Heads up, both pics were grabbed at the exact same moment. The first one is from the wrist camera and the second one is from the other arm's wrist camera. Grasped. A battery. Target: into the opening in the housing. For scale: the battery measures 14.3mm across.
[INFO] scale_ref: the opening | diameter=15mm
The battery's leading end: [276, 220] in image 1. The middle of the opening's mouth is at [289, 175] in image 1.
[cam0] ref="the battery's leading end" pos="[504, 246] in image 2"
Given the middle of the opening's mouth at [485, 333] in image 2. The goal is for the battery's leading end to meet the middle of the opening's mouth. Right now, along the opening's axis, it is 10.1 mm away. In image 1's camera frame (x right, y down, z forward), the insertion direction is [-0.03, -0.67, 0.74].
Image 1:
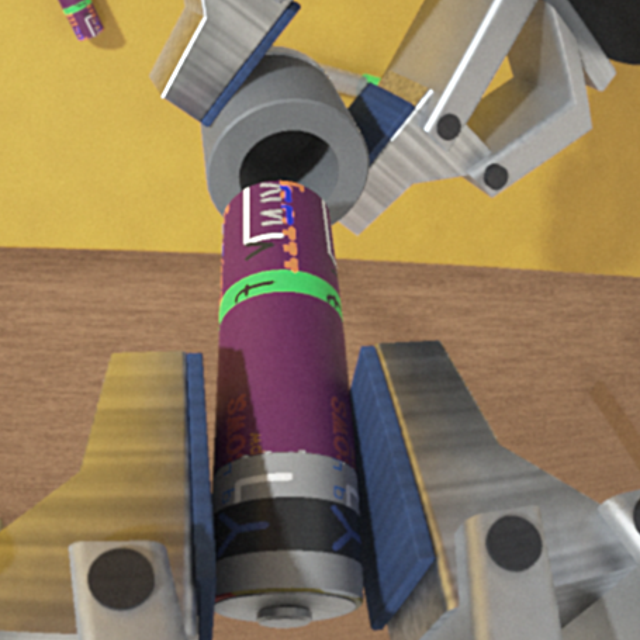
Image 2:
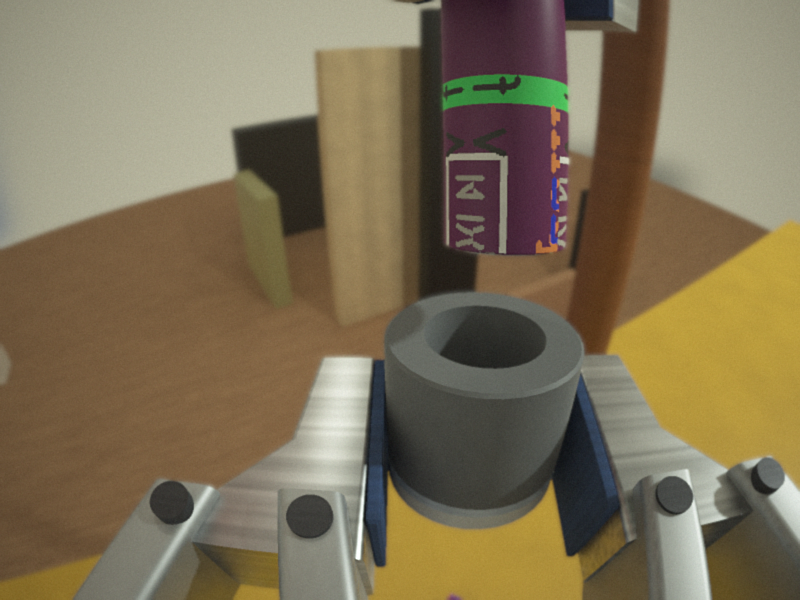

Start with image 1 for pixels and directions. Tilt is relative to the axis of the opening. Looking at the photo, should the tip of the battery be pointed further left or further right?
It should be pointed further left.

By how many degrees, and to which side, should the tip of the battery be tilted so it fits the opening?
8° to the left

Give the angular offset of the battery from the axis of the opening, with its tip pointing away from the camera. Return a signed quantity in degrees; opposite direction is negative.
-6

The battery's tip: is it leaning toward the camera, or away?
toward
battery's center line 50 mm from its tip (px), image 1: [284, 610]
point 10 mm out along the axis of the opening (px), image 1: [301, 213]
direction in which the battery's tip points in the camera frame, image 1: [0.07, -0.77, 0.63]
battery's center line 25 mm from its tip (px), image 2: [503, 34]
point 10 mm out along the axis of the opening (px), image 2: [492, 255]
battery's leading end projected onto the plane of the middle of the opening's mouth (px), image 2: [497, 322]
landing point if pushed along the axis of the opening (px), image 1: [266, 180]
